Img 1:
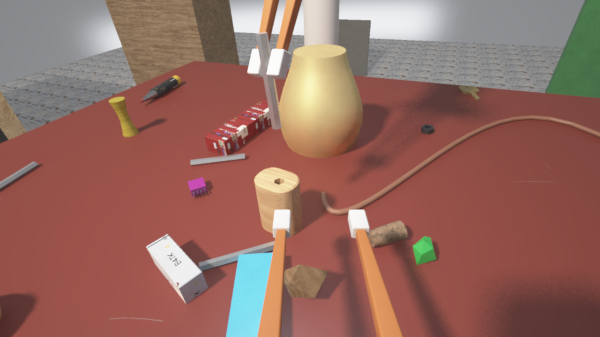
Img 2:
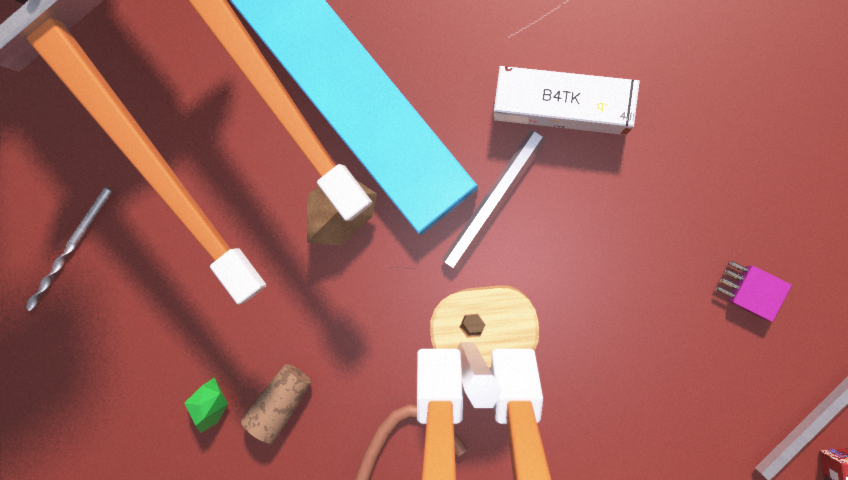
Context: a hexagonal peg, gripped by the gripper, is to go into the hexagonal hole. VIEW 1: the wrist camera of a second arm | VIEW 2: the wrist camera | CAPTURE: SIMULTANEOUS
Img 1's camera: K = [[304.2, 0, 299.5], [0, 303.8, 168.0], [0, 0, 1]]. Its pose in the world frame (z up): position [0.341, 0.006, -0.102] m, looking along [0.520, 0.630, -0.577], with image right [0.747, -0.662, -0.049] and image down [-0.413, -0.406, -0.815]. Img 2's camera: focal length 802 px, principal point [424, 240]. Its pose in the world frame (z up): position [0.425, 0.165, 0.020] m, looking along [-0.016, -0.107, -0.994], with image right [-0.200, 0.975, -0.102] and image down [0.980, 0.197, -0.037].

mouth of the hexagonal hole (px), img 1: [279, 181]
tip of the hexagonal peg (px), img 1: [277, 127]
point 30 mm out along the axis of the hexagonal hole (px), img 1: [275, 147]
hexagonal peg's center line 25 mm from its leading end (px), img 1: [271, 91]
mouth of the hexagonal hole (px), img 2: [472, 326]
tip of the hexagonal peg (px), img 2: [467, 353]
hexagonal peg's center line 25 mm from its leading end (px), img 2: [472, 366]
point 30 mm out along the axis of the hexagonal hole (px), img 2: [467, 333]
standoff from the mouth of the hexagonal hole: 43.4 mm
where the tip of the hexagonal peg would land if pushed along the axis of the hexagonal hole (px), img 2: [473, 339]
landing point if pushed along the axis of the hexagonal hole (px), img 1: [282, 177]
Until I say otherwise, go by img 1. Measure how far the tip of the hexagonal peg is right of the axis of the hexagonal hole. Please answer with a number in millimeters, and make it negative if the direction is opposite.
2.7
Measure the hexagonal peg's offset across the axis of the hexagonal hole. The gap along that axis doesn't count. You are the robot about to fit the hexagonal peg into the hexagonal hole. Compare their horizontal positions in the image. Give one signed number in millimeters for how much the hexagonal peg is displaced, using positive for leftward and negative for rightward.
-2.7 mm
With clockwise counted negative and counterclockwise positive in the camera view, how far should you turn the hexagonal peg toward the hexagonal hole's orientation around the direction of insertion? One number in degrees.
+5.9°
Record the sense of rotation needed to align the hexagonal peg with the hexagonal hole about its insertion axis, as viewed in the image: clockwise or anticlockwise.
anticlockwise
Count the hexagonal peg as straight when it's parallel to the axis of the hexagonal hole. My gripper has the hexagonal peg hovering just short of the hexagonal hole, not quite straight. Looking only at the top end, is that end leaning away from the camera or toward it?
Away from the camera.
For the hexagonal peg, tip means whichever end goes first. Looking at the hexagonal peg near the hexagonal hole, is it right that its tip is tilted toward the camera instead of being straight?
Yes
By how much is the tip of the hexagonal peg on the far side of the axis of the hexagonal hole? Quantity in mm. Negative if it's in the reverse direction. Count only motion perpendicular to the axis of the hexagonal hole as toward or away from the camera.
3.4
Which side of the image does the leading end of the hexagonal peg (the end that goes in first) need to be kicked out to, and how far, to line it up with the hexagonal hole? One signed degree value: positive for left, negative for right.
3.5°
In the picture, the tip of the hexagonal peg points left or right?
right
